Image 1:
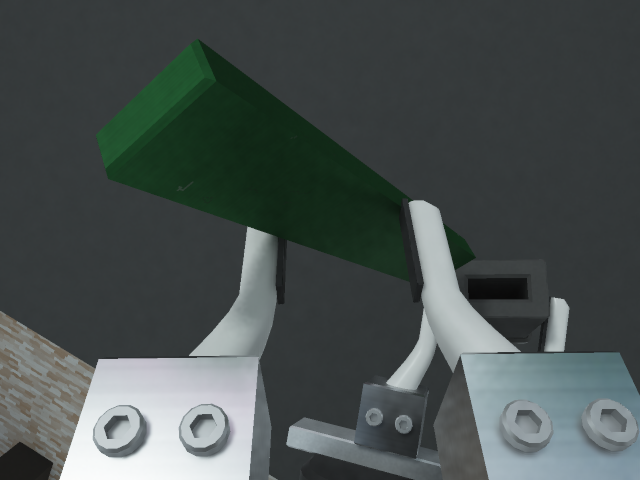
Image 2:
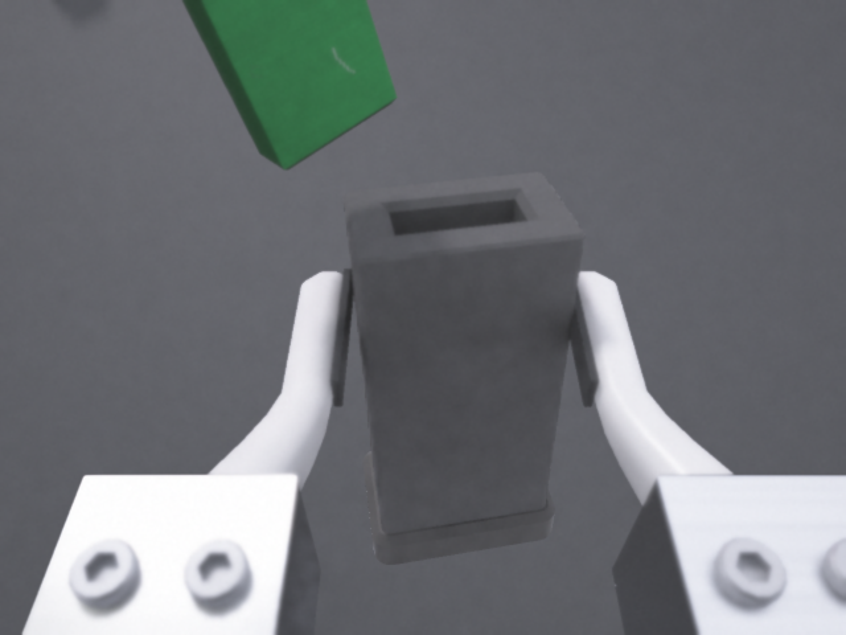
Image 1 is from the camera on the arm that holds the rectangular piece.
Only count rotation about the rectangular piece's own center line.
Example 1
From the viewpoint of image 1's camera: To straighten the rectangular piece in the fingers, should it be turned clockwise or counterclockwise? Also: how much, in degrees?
Clockwise, 26 degrees
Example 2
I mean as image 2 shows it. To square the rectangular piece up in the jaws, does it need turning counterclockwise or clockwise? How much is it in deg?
Clockwise, 26 degrees
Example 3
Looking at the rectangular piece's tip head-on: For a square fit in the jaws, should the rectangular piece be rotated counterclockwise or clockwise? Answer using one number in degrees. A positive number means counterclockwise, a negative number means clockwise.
26
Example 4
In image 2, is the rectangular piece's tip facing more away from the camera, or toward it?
Away
